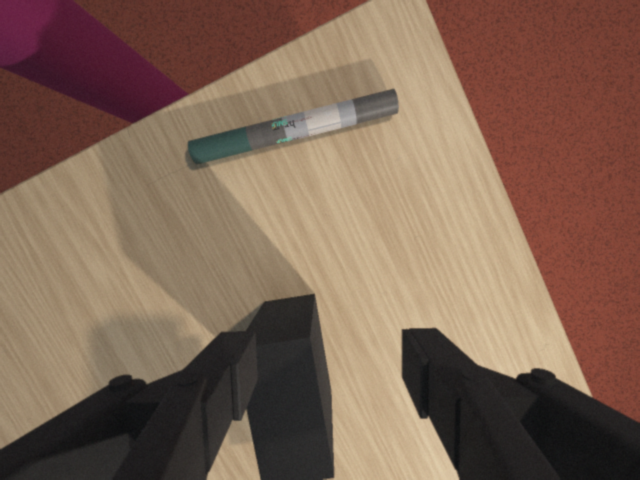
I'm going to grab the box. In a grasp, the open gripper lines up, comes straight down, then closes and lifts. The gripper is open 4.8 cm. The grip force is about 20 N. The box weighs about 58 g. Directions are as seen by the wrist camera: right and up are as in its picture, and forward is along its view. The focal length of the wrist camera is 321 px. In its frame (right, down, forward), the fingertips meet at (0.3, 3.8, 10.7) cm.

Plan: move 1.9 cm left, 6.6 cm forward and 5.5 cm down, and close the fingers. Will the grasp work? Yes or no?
Yes
